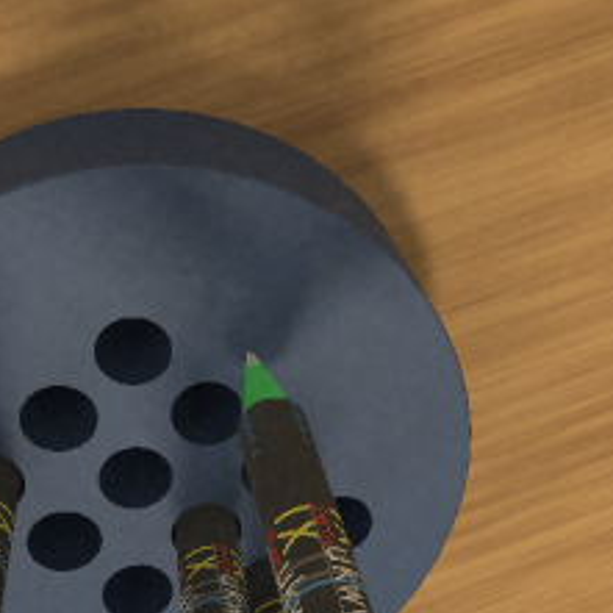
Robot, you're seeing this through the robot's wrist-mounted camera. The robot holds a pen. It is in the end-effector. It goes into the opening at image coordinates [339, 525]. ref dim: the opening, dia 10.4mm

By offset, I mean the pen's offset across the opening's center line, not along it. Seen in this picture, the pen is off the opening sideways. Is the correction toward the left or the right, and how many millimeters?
Toward the right, 6.3 mm

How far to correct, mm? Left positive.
-6.3 mm

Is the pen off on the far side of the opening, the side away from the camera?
No

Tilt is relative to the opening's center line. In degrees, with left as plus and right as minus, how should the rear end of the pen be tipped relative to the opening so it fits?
+2°

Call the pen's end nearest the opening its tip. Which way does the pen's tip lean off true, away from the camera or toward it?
Toward

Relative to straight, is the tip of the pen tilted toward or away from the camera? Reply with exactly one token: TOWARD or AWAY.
TOWARD

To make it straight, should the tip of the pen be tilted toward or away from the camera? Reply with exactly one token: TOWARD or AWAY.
AWAY
